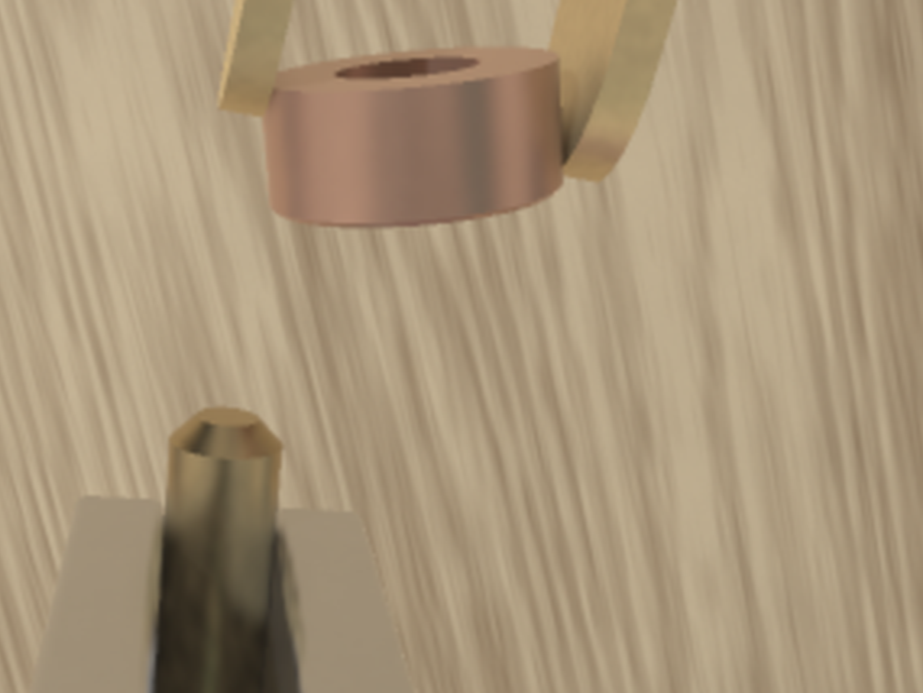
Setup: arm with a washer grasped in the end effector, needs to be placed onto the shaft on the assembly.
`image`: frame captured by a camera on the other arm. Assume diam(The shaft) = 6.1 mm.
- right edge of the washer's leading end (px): [562, 185]
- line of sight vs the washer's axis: 79.0°
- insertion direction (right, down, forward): [-0.05, 0.95, 0.30]
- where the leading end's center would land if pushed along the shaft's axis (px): [392, 415]
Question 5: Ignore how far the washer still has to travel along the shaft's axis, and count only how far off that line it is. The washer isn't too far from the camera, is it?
Yes, it is.
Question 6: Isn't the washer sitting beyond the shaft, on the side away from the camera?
Yes
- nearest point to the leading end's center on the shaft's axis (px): [243, 193]
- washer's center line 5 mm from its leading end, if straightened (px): [424, 100]
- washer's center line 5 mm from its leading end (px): [408, 100]
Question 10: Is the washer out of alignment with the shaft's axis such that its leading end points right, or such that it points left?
right
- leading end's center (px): [414, 197]
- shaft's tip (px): [227, 416]
